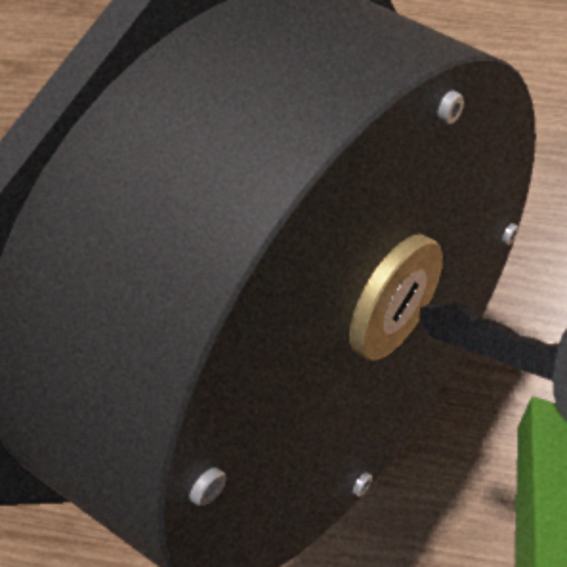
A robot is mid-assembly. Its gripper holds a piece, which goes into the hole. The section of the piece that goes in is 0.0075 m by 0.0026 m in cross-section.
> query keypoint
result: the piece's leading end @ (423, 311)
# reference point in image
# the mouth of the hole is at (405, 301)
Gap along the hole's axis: 4 mm
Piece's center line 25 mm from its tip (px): (542, 353)
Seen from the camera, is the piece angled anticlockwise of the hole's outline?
Yes
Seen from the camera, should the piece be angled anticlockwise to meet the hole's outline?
No
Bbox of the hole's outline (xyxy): [391, 281, 419, 322]
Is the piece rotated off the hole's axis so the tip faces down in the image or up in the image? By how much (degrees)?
Down, 8 degrees
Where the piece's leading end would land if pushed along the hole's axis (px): (403, 300)
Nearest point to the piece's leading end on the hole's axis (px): (425, 312)
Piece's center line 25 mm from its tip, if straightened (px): (541, 376)
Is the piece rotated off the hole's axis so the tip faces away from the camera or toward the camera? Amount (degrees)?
Away, 12 degrees
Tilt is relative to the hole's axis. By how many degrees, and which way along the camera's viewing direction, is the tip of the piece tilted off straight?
12° away from the camera
